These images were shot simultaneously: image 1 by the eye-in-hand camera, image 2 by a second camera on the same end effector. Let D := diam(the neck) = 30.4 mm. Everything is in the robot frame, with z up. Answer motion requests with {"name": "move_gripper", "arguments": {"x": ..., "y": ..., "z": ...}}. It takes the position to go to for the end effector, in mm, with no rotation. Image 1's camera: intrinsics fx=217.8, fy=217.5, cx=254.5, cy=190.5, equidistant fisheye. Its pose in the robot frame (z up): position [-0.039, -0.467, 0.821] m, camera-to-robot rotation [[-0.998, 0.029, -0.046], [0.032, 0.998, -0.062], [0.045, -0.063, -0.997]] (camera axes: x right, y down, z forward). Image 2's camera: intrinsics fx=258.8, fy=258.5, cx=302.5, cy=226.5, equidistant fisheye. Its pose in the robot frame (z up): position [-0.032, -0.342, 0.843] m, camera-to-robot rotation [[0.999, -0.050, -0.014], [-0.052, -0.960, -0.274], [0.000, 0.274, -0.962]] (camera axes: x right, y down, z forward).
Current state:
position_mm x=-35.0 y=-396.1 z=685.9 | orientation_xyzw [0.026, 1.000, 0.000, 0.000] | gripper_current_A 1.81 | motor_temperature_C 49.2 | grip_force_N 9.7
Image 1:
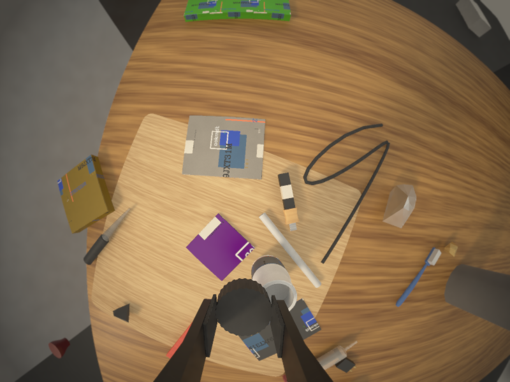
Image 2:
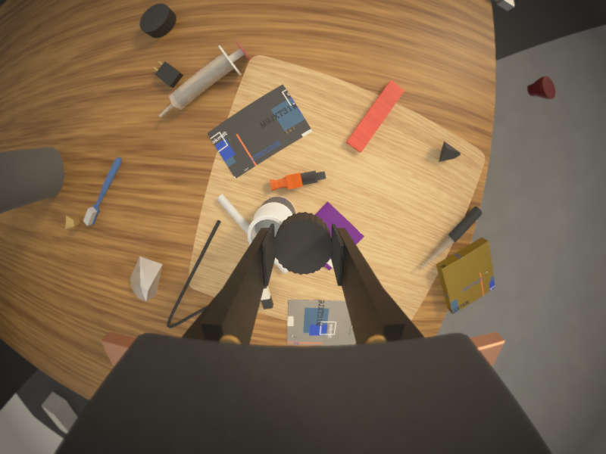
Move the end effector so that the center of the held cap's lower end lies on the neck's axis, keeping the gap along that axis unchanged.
{"name": "move_gripper", "arguments": {"x": -59.8, "y": -395.0, "z": 685.9}}
